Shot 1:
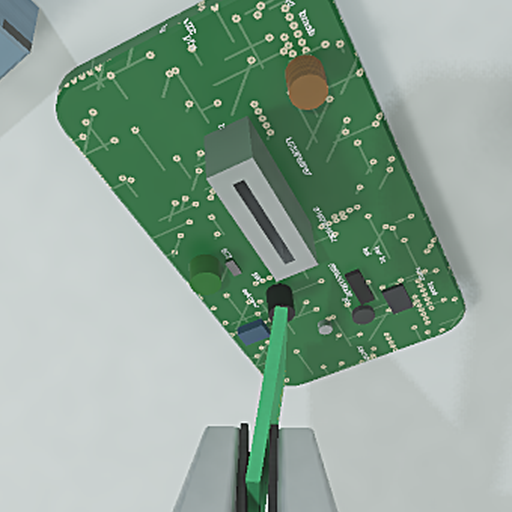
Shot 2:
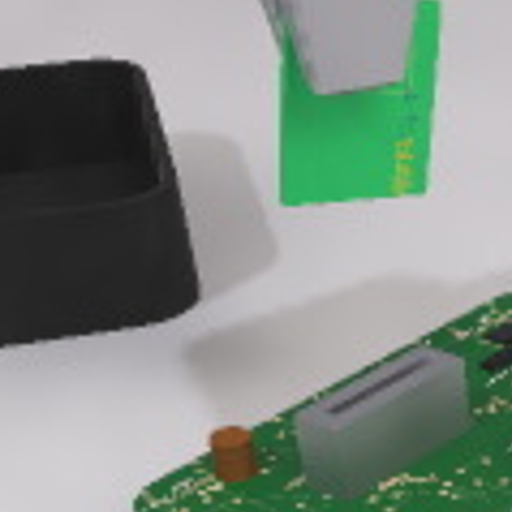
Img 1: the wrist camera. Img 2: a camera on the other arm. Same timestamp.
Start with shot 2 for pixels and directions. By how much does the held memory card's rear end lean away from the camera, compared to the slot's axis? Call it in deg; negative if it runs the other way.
-11
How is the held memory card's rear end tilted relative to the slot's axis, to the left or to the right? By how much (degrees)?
10 degrees right
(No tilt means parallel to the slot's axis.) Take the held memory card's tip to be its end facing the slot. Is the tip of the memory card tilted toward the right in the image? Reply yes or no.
no
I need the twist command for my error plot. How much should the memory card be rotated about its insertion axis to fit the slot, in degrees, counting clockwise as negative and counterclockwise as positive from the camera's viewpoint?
26°
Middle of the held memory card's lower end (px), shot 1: [280, 347]
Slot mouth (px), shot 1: [265, 224]
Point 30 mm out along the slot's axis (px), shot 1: [279, 333]
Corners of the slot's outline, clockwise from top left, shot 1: [232, 184], [243, 179], [295, 260], [285, 264]
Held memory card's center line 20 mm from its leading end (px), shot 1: [264, 446]
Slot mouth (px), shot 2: [380, 385]
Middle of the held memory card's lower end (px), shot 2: [353, 197]
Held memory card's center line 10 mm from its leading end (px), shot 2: [356, 140]
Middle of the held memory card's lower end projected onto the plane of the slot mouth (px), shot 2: [380, 385]
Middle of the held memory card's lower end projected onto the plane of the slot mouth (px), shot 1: [265, 224]
